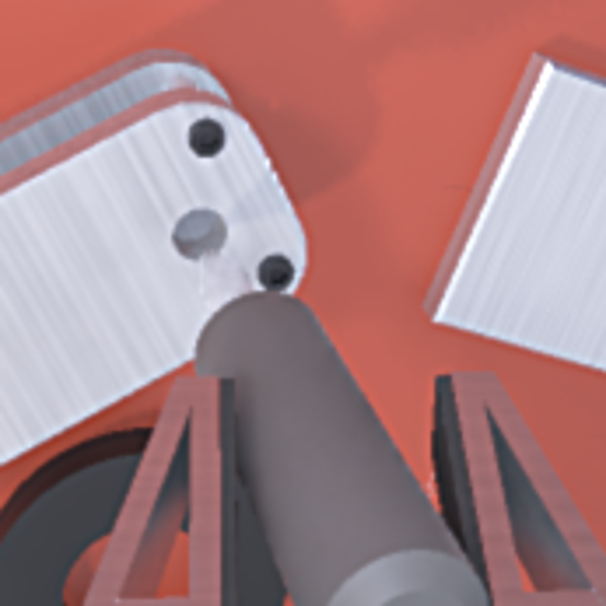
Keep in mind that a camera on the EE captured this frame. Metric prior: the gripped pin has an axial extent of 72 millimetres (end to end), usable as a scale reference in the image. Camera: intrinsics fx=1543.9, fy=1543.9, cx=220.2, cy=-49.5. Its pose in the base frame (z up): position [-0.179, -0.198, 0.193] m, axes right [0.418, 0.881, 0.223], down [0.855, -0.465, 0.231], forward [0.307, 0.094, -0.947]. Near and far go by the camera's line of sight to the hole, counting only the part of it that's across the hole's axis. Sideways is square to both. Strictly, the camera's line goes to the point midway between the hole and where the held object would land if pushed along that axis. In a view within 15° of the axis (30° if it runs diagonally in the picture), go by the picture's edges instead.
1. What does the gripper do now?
It's lined up and straight, so push it straight in.
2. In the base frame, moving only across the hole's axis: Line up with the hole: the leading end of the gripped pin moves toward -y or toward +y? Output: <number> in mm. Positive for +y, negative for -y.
0.2
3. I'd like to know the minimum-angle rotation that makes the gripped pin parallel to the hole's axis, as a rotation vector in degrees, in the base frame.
[0, 0, 0]
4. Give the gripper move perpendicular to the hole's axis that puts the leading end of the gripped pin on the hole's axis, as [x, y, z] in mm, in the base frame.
[-0.3, 0.2, 0.0]
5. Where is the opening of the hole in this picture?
[200, 234]
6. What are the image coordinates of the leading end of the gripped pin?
[206, 250]
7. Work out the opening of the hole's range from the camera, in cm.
19.1 cm
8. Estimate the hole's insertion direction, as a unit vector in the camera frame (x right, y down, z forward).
[-0.22, -0.23, 0.95]
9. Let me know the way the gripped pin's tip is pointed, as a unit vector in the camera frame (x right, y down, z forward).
[-0.22, -0.23, 0.95]
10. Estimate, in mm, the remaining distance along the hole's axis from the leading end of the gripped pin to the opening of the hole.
3.7 mm
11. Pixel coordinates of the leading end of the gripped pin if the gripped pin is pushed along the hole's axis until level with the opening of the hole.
[200, 237]
